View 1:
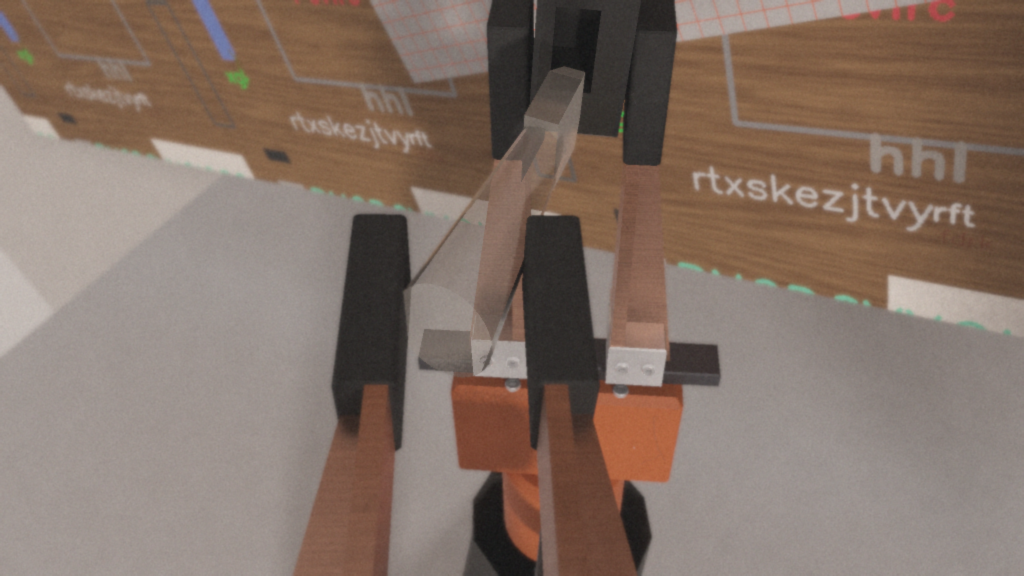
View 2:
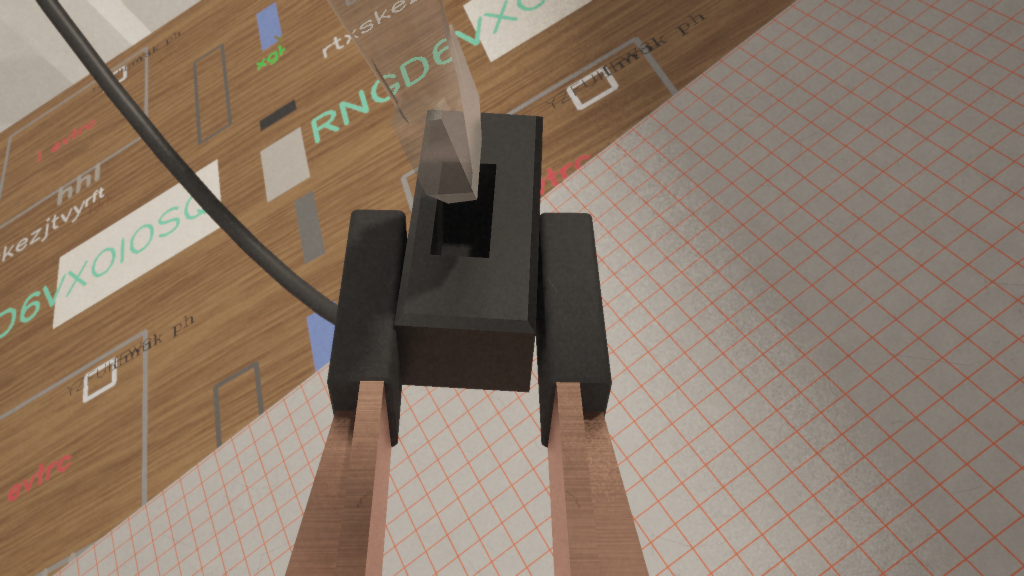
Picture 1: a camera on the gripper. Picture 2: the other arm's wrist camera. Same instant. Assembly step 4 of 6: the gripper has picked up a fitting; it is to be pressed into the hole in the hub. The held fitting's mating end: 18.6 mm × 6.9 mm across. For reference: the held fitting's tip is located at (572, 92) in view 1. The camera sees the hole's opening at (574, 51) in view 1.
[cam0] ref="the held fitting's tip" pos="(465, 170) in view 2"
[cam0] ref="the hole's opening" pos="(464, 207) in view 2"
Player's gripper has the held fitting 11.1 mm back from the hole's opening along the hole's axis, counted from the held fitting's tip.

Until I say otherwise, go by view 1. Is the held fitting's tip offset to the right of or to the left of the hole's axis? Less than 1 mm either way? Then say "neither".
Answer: neither
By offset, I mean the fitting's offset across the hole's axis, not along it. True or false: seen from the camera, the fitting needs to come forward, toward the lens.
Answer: True
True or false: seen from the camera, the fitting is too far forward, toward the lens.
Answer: False
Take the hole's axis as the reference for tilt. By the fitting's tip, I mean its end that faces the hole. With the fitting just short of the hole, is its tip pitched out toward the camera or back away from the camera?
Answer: Out toward the camera
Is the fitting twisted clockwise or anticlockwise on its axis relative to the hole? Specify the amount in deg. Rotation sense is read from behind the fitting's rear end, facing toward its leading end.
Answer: 0 degrees
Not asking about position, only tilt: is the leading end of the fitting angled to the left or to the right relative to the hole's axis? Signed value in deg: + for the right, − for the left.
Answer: 16
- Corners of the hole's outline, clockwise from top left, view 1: (556, 6), (601, 10), (590, 93), (548, 89)
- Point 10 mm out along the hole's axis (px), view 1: (571, 79)
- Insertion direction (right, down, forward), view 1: [0.09, -0.76, 0.65]
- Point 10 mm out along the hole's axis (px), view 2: (464, 164)
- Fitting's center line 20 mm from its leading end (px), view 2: (423, 75)
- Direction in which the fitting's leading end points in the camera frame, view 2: [0.24, 0.55, 0.80]
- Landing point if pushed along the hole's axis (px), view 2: (465, 218)
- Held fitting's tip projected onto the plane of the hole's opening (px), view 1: (574, 61)
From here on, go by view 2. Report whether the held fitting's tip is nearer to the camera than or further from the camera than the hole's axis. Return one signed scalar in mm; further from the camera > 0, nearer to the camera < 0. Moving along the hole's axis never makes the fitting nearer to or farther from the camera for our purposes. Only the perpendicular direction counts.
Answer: -2.5
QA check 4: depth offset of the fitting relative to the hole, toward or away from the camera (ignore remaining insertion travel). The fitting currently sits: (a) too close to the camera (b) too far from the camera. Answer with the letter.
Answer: a
